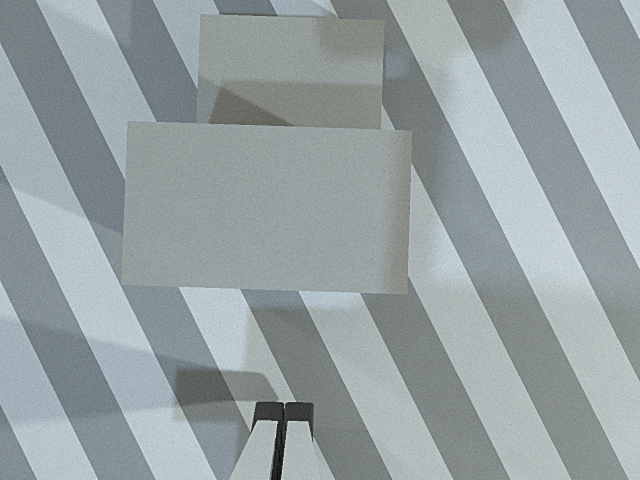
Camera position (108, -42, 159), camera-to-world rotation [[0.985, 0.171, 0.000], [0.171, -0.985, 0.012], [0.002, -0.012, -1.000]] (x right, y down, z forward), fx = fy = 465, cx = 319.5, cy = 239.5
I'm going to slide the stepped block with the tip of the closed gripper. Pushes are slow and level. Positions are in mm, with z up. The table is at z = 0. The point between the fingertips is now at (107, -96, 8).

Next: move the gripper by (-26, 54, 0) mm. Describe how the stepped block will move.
It slides, and turns clockwise by about 10° (seen from above).
